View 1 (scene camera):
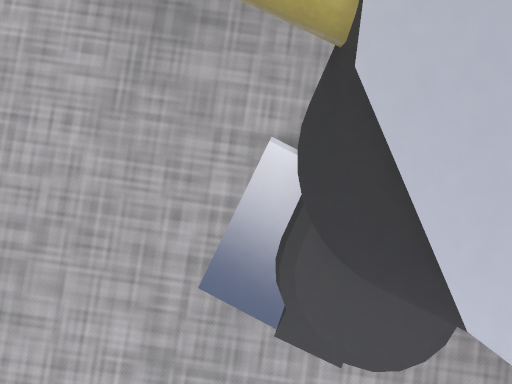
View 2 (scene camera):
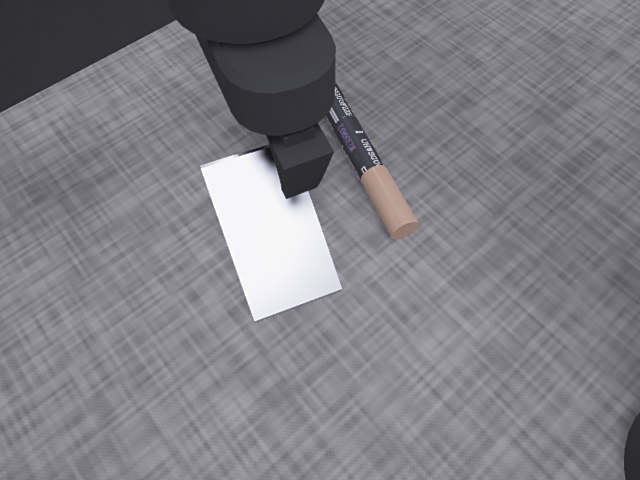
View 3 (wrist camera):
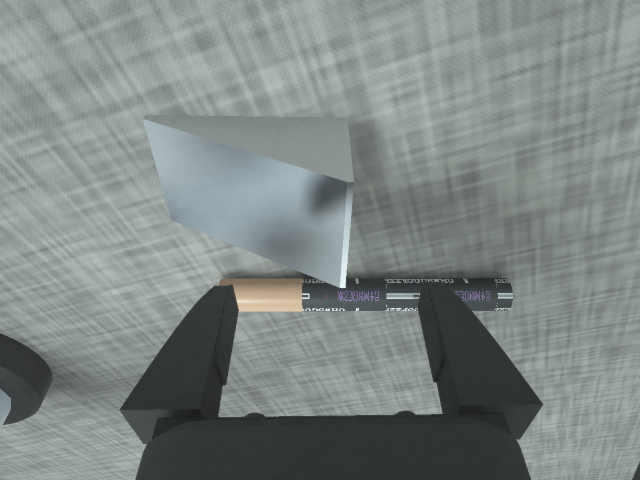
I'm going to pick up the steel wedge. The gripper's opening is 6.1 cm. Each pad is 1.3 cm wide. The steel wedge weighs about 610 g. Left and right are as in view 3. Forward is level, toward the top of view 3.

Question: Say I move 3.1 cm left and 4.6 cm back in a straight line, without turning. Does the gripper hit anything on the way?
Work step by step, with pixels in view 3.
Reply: Path of the gripper's tip: [327, 295] to [249, 370]
Height above the table: 5.4 cm to 5.4 cm
Nothing is in the way.
Answer: No
